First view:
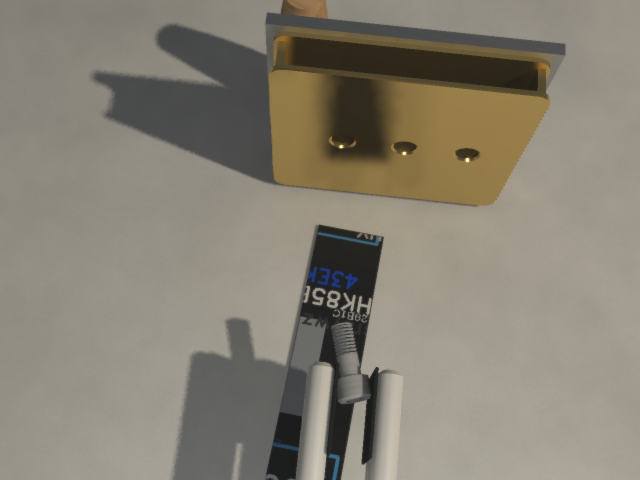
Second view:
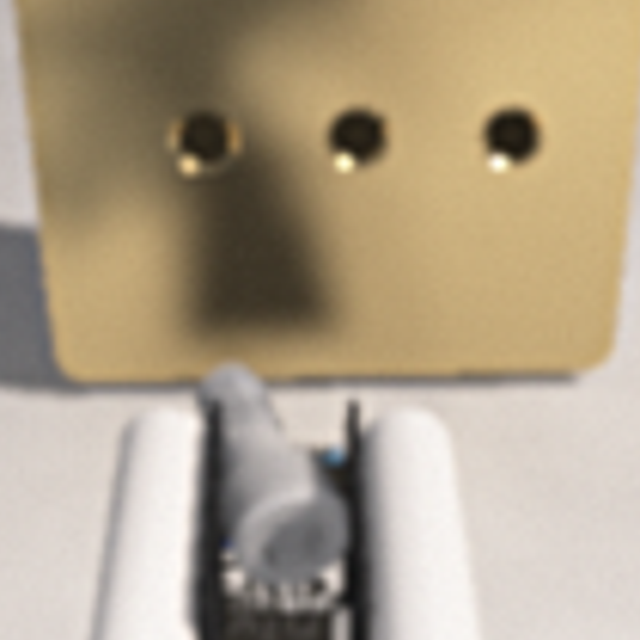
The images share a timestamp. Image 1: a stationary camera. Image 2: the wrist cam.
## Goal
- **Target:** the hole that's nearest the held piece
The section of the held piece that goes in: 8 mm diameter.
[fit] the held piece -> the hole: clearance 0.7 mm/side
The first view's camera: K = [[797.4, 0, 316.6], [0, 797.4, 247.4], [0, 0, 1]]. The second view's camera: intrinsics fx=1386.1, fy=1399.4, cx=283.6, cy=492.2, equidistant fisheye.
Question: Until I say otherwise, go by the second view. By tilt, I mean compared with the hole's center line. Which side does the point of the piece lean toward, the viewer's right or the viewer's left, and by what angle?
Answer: The viewer's left, 16°
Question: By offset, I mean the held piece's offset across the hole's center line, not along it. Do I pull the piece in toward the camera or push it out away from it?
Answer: Push it out away from the camera, 1.8 mm.
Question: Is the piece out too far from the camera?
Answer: No
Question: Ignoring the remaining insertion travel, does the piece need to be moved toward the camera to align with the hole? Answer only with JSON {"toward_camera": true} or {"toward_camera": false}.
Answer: {"toward_camera": false}
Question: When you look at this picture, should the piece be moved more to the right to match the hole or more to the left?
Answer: left
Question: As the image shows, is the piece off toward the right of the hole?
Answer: Yes
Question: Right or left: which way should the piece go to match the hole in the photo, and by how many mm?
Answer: Left, 6.4 mm
